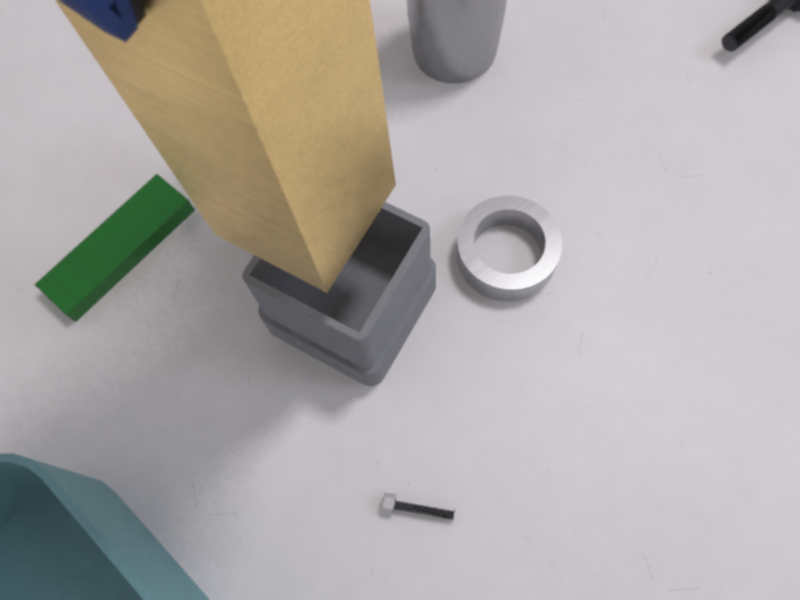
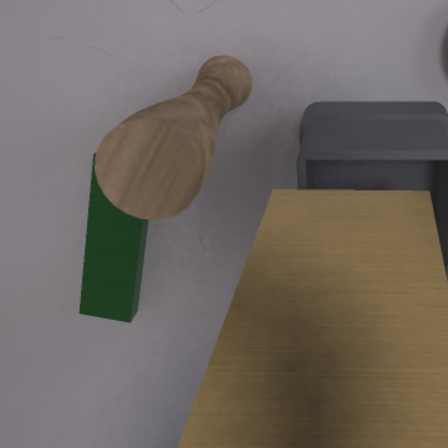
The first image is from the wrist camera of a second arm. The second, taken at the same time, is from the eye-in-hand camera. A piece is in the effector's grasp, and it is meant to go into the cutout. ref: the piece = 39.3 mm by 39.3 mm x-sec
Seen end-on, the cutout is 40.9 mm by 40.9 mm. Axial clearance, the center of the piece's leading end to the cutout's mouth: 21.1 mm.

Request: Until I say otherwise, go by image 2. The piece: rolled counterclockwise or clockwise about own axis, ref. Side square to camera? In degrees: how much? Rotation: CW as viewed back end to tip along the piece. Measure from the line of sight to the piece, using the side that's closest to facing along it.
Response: 4° counterclockwise
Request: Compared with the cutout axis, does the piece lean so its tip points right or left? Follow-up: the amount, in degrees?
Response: 1° right
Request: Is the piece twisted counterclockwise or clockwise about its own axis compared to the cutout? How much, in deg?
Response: 0°
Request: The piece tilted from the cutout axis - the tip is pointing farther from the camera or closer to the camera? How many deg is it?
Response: 1° closer
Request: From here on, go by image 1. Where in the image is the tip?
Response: (305, 209)
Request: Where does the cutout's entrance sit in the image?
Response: (336, 251)
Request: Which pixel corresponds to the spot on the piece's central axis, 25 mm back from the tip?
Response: (288, 164)
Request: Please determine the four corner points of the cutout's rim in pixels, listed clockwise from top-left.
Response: (316, 176), (422, 227), (359, 332), (249, 275)
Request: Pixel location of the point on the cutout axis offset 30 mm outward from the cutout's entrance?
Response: (323, 206)
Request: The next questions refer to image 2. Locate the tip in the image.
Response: (351, 260)
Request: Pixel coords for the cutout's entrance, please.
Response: (378, 226)
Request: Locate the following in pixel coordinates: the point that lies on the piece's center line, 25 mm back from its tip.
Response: (347, 312)
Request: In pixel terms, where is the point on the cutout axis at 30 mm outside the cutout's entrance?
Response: (381, 276)
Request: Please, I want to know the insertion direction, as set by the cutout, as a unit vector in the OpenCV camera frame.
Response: [0.01, -0.31, 0.95]
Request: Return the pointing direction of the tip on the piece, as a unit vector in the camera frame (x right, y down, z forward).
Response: [0.03, -0.32, 0.95]
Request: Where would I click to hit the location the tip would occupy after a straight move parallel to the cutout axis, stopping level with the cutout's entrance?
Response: (352, 226)
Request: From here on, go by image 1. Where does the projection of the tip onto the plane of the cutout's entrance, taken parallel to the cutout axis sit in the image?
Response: (316, 240)
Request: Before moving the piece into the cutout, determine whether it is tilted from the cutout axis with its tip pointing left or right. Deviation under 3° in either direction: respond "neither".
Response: neither
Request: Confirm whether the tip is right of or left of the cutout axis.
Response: left
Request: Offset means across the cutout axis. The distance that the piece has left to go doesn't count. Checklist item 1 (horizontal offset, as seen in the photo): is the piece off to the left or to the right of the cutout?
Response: Left
